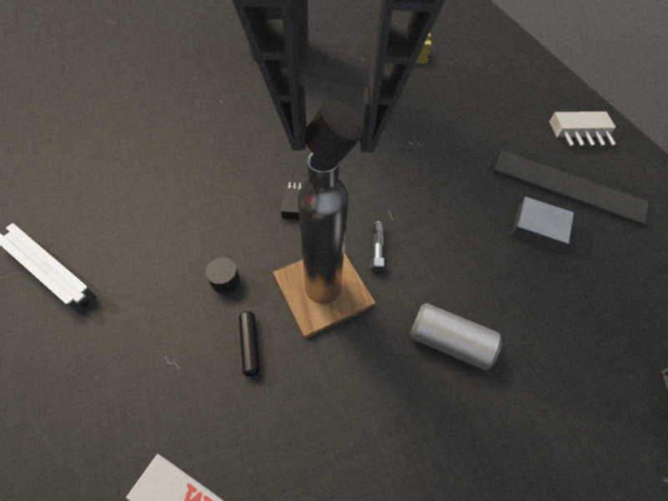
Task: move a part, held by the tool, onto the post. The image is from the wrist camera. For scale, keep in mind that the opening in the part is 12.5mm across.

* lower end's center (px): [324, 144]
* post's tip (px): [323, 159]
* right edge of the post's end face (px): [339, 160]
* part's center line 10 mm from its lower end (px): [338, 125]
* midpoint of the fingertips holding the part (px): [333, 142]
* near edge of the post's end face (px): [323, 171]
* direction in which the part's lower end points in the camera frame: [-0.50, 0.44, 0.74]
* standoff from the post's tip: 0.0057 m
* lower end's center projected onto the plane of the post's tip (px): [324, 155]
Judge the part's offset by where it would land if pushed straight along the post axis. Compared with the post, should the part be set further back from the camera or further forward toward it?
Further forward
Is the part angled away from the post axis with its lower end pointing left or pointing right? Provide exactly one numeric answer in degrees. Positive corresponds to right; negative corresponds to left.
-29.2
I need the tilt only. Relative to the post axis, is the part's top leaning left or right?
right
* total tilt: 29.3 degrees
